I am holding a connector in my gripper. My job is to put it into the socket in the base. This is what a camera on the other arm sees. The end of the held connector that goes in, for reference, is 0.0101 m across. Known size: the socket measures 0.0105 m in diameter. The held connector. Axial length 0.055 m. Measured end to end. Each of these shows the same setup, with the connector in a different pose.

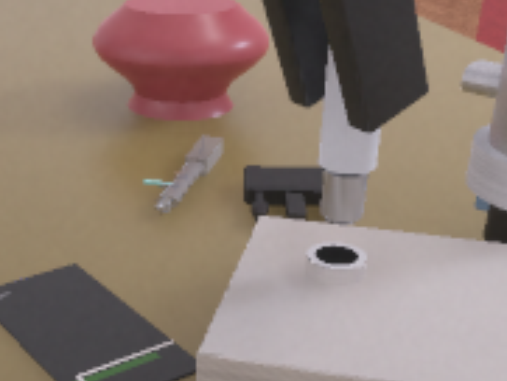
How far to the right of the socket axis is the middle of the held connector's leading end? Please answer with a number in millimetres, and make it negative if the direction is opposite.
0
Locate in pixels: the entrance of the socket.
(336, 255)
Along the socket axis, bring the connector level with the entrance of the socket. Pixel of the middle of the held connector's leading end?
(336, 255)

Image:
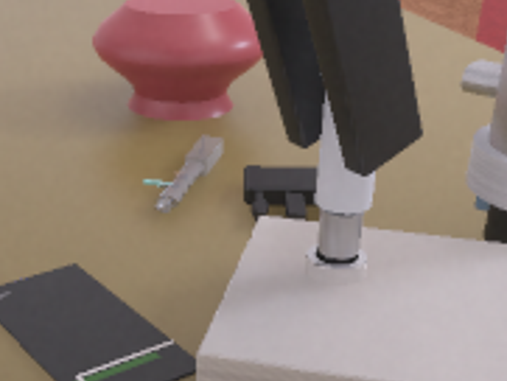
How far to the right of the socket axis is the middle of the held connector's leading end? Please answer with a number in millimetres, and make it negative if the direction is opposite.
0
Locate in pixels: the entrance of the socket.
(336, 255)
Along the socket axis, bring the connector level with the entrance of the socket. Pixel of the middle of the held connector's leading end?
(337, 255)

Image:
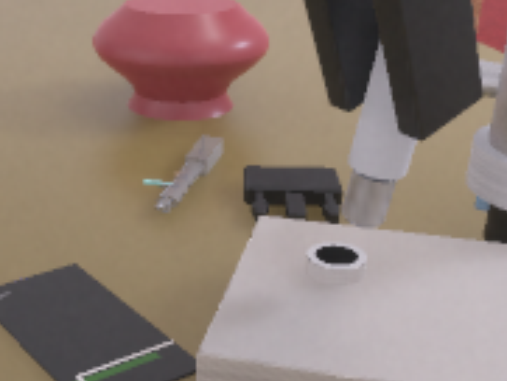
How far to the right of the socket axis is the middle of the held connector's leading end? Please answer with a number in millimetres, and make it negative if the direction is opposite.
5
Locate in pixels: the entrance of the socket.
(336, 255)
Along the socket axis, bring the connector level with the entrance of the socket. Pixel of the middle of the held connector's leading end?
(355, 266)

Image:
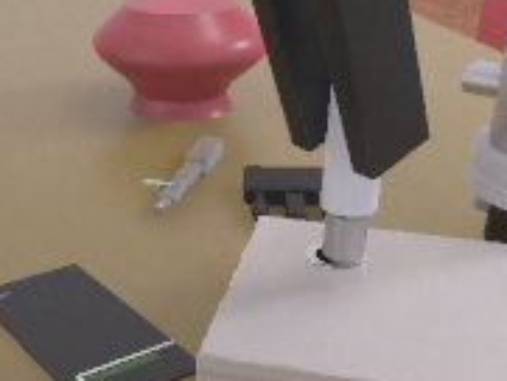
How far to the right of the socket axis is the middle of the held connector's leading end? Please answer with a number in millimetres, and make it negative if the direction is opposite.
1
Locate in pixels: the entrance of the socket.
(336, 255)
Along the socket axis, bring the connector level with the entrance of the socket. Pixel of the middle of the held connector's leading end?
(342, 258)

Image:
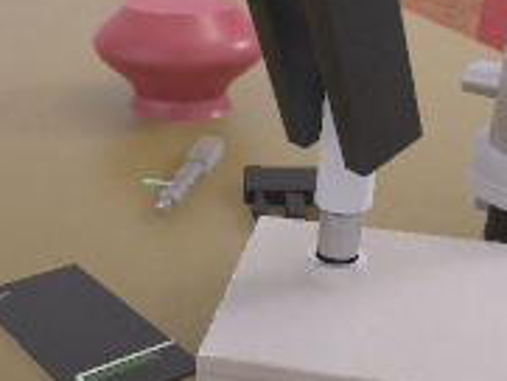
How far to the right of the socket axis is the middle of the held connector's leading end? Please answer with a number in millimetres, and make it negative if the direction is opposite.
0
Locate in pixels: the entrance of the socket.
(336, 255)
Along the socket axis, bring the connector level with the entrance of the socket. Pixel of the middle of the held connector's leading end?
(337, 255)

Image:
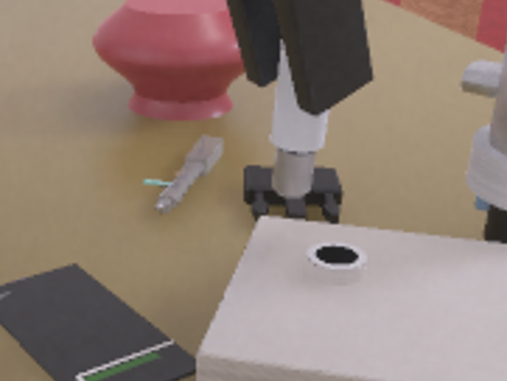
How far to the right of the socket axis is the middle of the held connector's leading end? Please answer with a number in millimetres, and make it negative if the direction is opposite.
-13
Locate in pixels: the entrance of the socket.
(336, 255)
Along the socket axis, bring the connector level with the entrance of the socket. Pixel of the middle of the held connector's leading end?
(287, 225)
